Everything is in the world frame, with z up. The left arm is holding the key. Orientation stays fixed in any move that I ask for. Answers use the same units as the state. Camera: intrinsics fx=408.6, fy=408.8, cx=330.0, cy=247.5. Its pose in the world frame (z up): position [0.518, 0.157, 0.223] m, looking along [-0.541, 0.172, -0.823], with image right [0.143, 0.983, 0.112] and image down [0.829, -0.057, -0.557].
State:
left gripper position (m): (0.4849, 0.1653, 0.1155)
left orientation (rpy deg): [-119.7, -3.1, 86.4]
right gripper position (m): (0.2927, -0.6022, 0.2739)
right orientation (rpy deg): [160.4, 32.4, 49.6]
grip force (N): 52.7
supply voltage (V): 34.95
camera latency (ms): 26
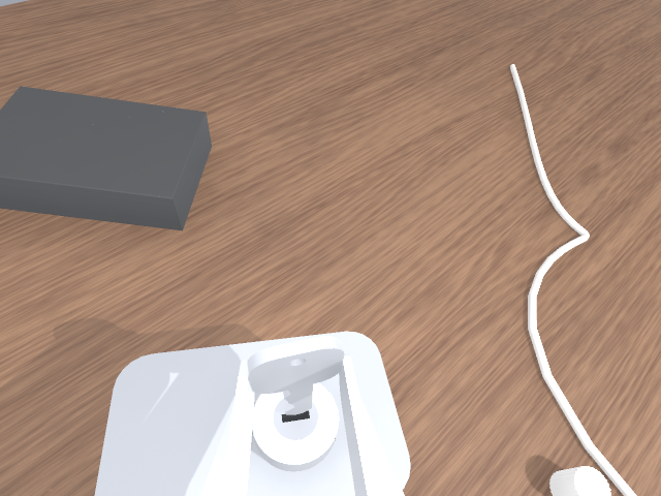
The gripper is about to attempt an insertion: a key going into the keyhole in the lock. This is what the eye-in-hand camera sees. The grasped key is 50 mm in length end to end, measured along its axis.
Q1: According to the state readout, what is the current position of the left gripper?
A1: (0.4849, 0.1653, 0.1155)

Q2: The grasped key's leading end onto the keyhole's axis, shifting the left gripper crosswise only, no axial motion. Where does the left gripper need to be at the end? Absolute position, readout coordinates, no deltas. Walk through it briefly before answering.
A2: Now at (0.4849, 0.1653, 0.1155)
Move by (0.0015, -0.0009, 0.0002)
x: 0.4849 + 0.0015 = 0.4864
y: 0.1653 - 0.0009 = 0.1644
z: 0.1155 + 0.0002 = 0.1157
So: (0.4864, 0.1644, 0.1157)

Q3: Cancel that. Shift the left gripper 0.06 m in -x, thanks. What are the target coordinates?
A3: (0.4249, 0.1653, 0.1155)
